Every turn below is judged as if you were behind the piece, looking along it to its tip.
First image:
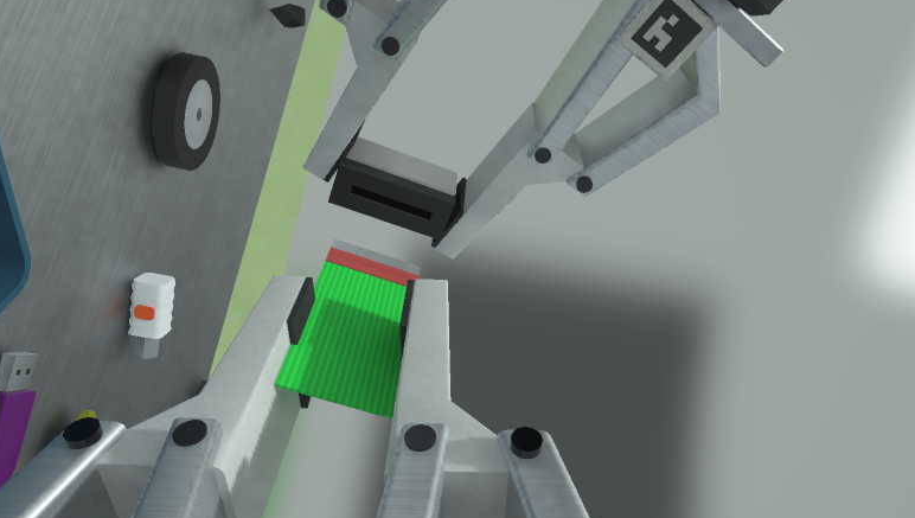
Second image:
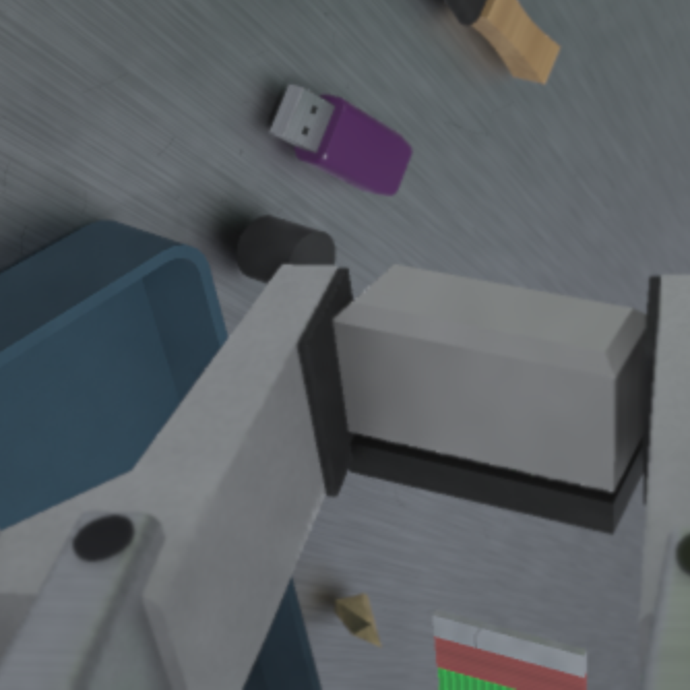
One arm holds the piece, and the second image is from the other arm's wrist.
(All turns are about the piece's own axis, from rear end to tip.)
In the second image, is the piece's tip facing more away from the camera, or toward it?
Toward
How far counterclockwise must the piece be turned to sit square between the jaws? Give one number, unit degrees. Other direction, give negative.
20.0
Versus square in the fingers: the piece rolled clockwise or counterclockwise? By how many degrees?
20.0 degrees clockwise
